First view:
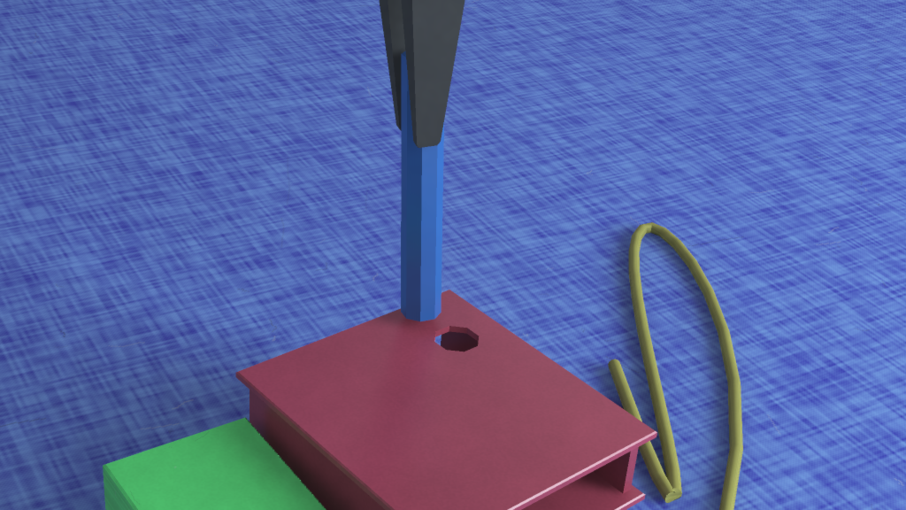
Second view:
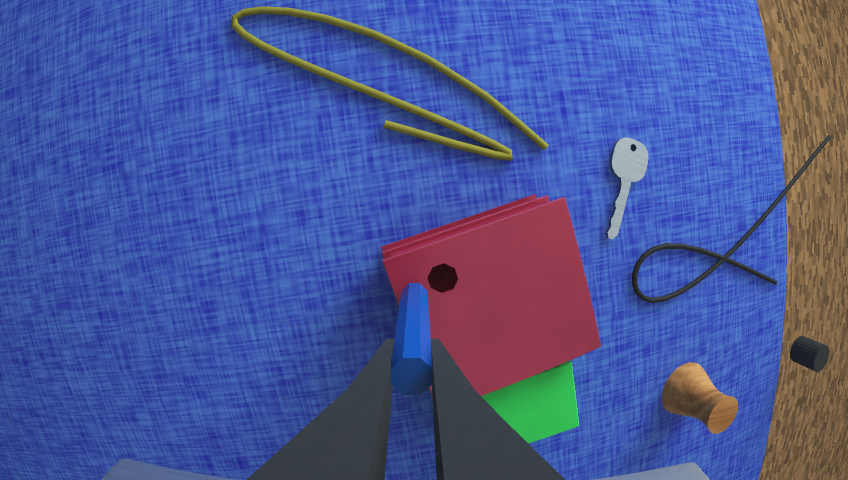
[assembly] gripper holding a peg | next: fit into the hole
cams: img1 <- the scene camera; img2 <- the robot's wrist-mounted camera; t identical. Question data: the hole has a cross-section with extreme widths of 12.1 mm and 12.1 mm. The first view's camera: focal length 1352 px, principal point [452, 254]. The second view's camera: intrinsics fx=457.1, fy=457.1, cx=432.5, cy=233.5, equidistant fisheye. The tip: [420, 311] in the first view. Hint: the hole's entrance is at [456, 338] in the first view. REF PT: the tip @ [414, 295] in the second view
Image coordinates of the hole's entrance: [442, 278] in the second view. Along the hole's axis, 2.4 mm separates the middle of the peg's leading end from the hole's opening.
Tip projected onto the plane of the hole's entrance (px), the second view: [414, 294]
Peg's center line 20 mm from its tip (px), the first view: [421, 248]
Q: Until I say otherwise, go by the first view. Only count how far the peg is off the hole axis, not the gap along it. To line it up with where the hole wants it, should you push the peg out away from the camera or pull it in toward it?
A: Pull in
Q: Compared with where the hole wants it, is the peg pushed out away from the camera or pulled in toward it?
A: Pushed out
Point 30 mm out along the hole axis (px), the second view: [455, 296]
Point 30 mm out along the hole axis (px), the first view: [465, 245]
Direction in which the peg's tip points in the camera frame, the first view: [-0.02, 0.90, 0.44]
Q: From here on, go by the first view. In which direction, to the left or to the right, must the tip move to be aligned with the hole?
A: Right
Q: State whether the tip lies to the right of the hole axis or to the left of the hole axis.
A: Left
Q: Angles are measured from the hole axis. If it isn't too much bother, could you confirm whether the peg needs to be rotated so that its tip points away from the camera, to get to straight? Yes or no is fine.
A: Yes
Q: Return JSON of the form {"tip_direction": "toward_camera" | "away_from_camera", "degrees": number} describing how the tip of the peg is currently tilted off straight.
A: {"tip_direction": "toward_camera", "degrees": 4.3}
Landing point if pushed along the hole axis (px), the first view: [420, 319]
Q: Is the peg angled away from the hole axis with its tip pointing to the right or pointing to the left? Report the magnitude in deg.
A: 3.5° right
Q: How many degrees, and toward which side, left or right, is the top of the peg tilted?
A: 3.5 degrees, left
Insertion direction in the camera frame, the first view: [-0.08, 0.86, 0.51]
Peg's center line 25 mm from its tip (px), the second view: [413, 314]
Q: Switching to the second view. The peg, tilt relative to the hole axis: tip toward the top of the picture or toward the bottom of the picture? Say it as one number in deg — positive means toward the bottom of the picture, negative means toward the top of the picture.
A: -1.4
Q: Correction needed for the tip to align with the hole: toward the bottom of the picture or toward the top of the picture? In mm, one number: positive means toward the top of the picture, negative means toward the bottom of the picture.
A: 6.3
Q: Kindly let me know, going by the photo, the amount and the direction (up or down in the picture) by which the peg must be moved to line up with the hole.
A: Up, 6.3 mm
